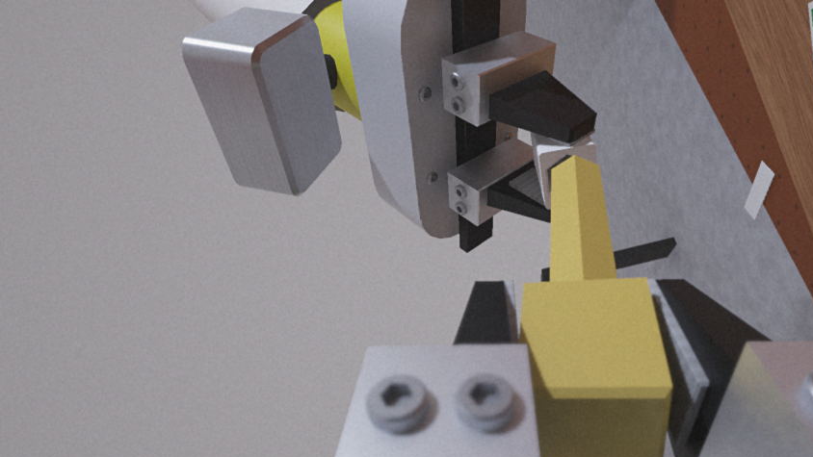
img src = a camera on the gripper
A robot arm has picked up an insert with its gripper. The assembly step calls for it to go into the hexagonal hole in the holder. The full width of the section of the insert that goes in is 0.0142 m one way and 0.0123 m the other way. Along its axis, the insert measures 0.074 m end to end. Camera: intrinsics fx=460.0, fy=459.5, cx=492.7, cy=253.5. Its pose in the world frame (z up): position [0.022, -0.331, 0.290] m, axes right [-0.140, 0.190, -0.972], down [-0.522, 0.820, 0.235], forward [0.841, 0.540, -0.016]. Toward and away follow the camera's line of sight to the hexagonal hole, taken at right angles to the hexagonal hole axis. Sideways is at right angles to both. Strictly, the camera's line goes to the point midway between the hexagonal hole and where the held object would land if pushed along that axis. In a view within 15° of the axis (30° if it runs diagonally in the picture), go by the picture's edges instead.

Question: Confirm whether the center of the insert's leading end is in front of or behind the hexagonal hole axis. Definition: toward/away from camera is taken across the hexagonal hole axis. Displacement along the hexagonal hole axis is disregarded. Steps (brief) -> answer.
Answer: Tip at (575, 179), hexagonal hole at (569, 178)
Gap along the axis ≈ 21.0 mm
Pushed straight in, it lands at (564, 151)
Its miss has a component of 27.0 px toward the viewer
Scale that way ≈ 2.95 px/mm
Offset = 27.0 / 2.95 = 9.2 mm
=> In front

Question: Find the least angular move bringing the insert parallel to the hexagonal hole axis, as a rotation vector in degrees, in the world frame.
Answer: [0, -8, 3]

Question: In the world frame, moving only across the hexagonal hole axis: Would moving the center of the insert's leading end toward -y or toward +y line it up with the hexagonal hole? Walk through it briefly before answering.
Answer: Move to the right ≈ -1.5 mm, along [-0.12, -0.25, -0.96]
Move away from the viewer ≈ 9.2 mm, along [-0.03, 0.97, -0.24]
y: -1.5 × -0.25 + 9.2 × 0.97 = 9.3 mm
=> +y

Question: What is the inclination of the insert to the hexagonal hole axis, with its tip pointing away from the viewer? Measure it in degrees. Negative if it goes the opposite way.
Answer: -1

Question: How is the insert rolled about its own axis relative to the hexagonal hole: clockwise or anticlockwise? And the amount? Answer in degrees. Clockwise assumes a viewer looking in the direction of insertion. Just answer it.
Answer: Clockwise, 1°

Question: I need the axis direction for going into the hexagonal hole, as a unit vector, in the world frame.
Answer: [0.99, 0.00, -0.12]

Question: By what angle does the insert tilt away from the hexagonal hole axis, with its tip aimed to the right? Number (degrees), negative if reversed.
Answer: 9

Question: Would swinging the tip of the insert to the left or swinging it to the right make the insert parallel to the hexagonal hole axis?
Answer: Left

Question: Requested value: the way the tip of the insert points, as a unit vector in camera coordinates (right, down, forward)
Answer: [0.11, -0.61, 0.78]

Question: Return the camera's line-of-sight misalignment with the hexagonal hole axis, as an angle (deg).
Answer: 26°

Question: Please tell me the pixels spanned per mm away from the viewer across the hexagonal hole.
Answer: 2.9
